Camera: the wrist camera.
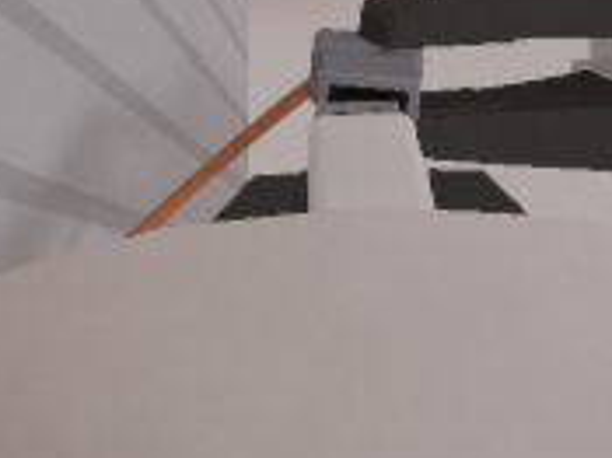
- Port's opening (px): (367, 103)
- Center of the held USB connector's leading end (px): (357, 115)
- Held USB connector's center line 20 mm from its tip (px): (363, 164)
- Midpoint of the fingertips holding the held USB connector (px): (369, 206)
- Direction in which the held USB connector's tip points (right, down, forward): [-0.04, -0.27, 0.96]
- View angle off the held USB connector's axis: 19 deg
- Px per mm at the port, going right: 6.4
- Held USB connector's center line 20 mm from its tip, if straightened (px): (359, 163)
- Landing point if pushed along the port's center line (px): (357, 104)
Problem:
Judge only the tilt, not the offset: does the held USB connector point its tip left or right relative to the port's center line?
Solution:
Left
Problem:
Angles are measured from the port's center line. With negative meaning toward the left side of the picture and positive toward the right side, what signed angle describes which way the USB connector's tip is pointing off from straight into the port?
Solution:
-2°
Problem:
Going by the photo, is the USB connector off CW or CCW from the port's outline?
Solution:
It's off 7° CCW.
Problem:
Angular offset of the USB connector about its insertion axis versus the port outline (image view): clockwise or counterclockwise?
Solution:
counterclockwise
